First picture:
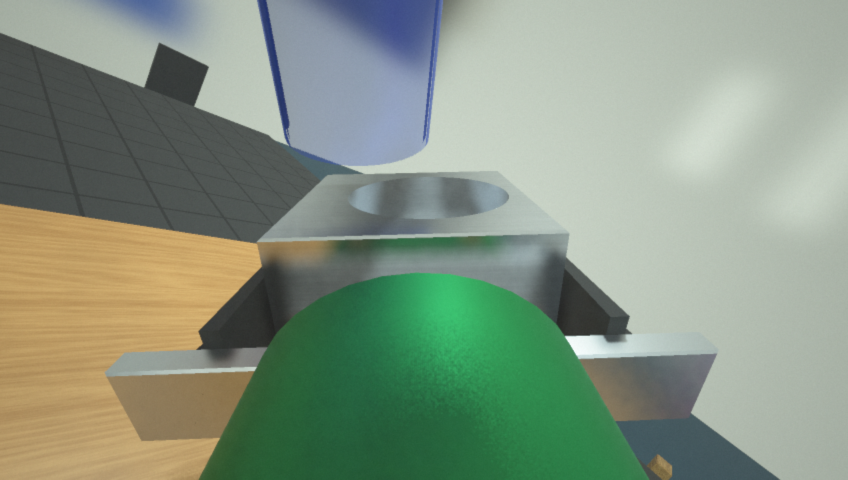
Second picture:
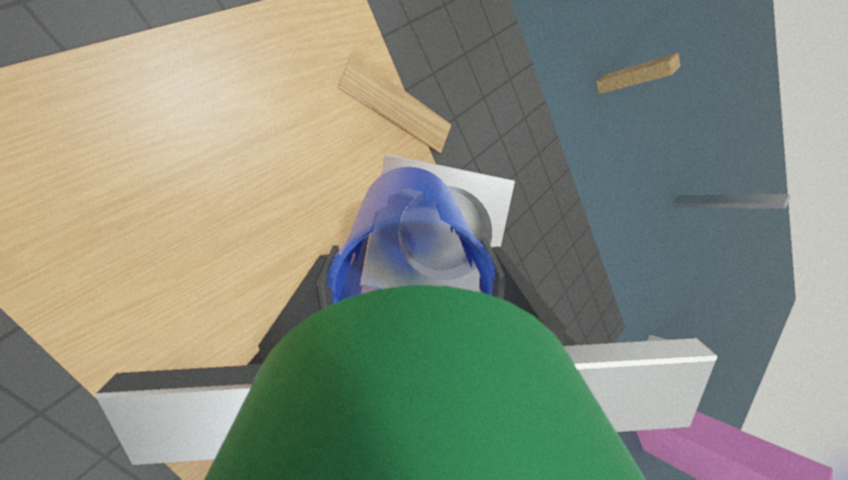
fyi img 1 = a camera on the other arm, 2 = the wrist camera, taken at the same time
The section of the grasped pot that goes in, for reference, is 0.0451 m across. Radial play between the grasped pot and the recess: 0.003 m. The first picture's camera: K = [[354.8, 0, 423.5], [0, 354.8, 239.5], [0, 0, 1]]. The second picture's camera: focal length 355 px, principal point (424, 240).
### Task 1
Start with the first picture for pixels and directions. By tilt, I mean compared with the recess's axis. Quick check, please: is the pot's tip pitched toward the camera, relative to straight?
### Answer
No
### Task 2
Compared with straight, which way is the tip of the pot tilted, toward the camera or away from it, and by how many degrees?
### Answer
Away from the camera, 18°
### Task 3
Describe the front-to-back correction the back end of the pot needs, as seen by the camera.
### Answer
Leaning away from the camera
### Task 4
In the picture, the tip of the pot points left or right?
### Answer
left
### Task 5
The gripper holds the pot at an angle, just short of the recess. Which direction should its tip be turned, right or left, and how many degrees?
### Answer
Right, 4 degrees
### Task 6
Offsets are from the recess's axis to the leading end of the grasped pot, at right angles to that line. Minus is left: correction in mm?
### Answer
21.2 mm
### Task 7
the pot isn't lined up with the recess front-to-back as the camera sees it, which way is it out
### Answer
back, away from the camera
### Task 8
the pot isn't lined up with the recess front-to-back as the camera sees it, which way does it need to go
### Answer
forward, toward the camera
